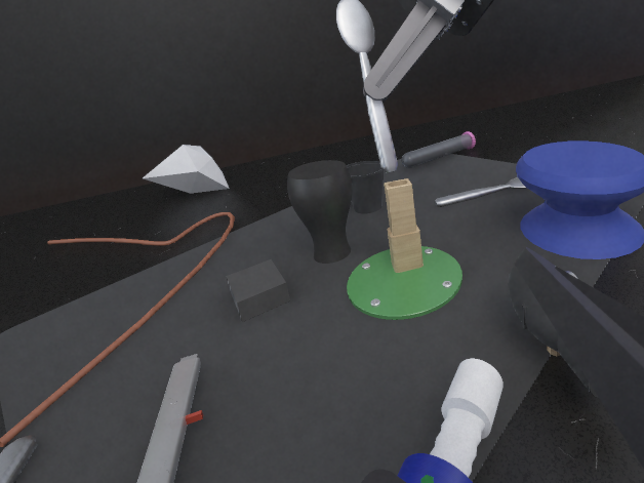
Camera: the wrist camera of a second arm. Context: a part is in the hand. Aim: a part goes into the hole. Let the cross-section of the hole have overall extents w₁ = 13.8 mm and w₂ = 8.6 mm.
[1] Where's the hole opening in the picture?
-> (397, 183)
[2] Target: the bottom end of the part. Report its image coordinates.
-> (391, 171)
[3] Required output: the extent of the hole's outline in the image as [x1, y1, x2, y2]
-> [387, 180, 407, 186]
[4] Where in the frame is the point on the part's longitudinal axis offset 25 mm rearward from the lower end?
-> (382, 135)
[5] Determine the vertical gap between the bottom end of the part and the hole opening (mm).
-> 10.8
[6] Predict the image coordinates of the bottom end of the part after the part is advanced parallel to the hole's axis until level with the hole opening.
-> (392, 186)
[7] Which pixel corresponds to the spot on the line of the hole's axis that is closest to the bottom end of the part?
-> (396, 168)
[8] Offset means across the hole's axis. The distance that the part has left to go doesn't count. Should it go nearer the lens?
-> No
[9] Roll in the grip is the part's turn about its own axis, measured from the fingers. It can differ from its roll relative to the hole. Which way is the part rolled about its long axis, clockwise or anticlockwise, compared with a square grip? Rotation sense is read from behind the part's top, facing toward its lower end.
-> Anticlockwise
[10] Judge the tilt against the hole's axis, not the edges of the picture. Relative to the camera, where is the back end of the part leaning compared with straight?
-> Away from the camera
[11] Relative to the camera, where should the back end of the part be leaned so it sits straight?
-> Toward the camera
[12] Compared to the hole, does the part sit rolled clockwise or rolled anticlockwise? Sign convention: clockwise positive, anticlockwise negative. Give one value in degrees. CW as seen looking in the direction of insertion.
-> -22.9
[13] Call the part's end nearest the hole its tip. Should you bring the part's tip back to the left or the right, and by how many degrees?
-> The left, 6.6°
